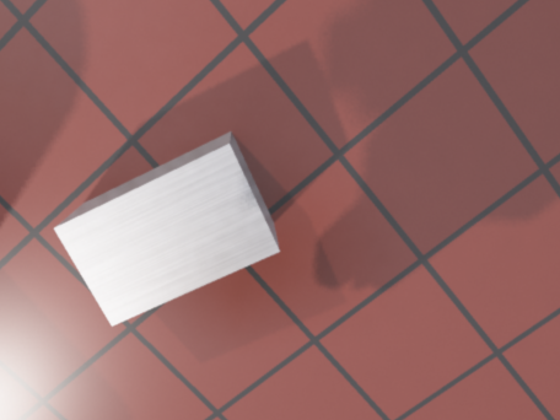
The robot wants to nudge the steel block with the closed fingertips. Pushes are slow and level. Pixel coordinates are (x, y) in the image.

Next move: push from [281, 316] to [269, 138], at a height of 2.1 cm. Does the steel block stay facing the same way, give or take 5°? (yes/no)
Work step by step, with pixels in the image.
In the image, it goes mostly up.
The center of mass is at [173, 225]. Projected to the push's height, it's at [171, 229].
The push's line passes right of the center of mass.
Pushing up, right of the center of mass, turns it counterclockwise.
Answer: no
